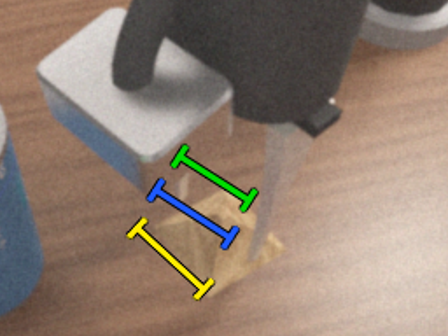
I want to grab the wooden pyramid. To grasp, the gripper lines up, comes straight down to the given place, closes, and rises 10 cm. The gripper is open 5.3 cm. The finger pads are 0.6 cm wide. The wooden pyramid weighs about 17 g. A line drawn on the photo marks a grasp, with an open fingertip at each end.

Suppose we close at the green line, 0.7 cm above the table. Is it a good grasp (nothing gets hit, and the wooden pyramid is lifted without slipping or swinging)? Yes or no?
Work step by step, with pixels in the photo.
Open fingertips: [179, 156] and [248, 200]
Way in: clear.
Between the pads: nothing. They close 0.1 cm short of it.
Answer: No
